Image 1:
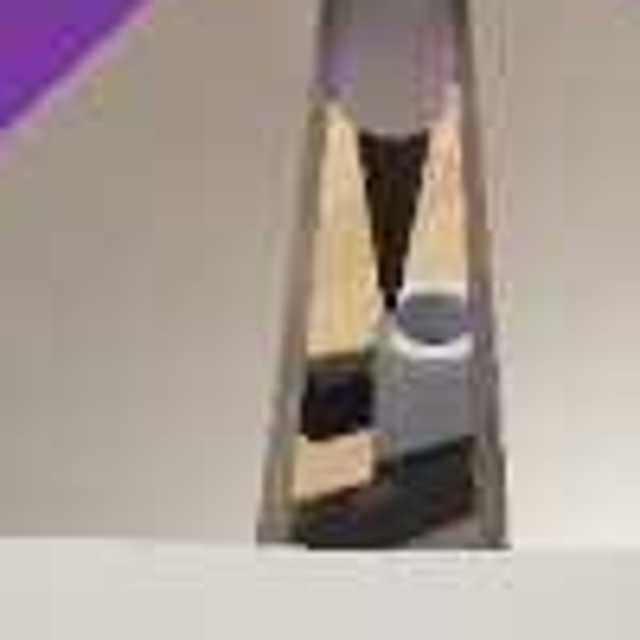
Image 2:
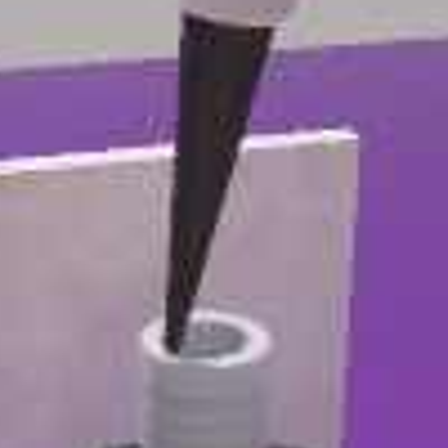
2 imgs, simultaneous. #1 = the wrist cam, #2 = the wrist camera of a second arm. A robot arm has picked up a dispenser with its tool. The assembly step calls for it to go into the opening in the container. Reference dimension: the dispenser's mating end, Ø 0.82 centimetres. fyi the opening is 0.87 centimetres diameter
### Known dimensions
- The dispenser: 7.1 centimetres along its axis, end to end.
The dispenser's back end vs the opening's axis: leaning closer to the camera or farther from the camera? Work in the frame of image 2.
Closer
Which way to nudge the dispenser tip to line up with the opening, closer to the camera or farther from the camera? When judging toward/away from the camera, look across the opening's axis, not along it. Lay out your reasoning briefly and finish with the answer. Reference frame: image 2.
Image 2: leading end at (171, 349), opening at (205, 338)
Image 1: leading end at (390, 307), opening at (434, 318)
Let g be the gap along the axis, d the offset away from image 2's camera, and s the offset to the right in image 2
s ≈ -3.3 mm
In image 2 it looks -1.1 mm out along the axis: 0.9 g + 0.43 d + 0.01 s = -1.1
In image 1 it looks -4.8 mm across the axis (right is positive): 0.85 d + 0.53 s = -4.8
Solving: g = 0.5 mm, d = -3.6 mm
So: Farther
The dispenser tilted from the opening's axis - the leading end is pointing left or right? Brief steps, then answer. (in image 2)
Leading end at (171, 349)
30 mm back along its center line: (223, 51)
If it were straight, that would be at (171, 39)
The difference has a component of 51.2 px right
At about 11.52 px/mm, that's 51.2 / 11.52 = 4.4 mm
Its back end leans asin(4.4 / 30) = 8° that way, so its leading end points left
So: Left
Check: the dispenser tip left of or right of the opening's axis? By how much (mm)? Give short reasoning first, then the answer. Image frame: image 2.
Leading end at (171, 349), opening at (205, 338)
Gap along the axis ≈ 0.5 mm
Pushed straight in, it lands at (171, 354)
Its miss has a component of 34.0 px left
Scale that way ≈ 10.2 px/mm
Offset = 34.0 / 10.2 = 3.3 mm
So: Left, 3.3 mm
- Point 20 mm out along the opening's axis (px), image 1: (440, 180)
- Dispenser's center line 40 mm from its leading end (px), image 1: (394, 54)
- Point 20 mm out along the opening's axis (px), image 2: (208, 144)
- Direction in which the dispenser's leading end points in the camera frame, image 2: [-0.15, 0.90, 0.41]
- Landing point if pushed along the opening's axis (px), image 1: (389, 310)
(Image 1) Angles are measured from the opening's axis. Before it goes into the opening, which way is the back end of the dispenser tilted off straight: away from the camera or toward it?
The back end is tilted 10° toward the camera.
